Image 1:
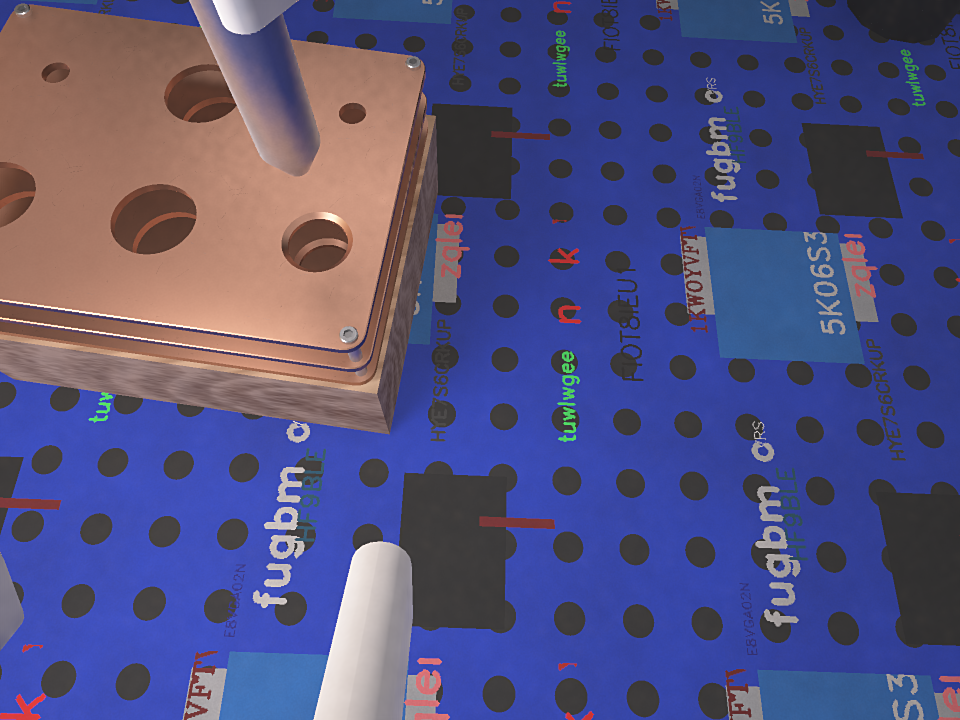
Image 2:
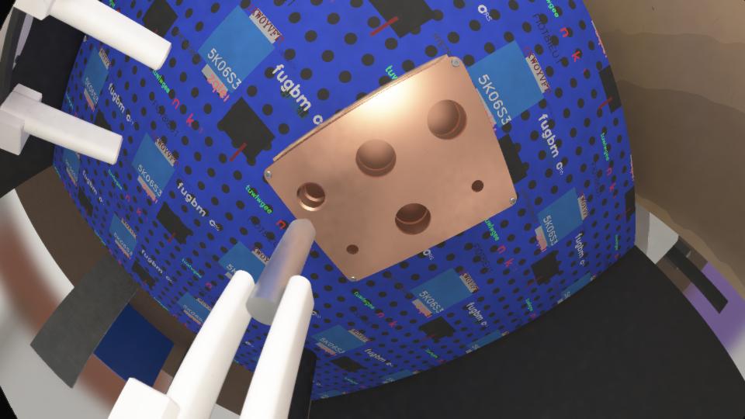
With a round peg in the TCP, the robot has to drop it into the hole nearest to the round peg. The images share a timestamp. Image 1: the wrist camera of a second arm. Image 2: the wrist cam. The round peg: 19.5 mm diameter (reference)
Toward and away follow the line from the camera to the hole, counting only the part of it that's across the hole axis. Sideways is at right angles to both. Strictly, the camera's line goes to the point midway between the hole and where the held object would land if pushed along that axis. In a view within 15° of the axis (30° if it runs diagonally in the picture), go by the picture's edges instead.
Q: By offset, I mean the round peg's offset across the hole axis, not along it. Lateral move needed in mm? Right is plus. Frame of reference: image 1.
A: -2.0 mm
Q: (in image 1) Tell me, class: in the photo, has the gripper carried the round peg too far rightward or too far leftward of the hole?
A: It has carried it too far rightward.
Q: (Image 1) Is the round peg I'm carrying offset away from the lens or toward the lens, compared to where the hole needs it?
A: It's offset away from the lens.
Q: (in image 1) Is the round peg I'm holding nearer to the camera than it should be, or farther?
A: It's farther than it should be.
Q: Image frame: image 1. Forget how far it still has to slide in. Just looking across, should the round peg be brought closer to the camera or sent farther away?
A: closer
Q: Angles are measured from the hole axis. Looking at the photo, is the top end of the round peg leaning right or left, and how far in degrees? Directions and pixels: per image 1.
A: Left, 1.6°
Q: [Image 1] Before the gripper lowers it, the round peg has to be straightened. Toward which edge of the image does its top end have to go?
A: Right
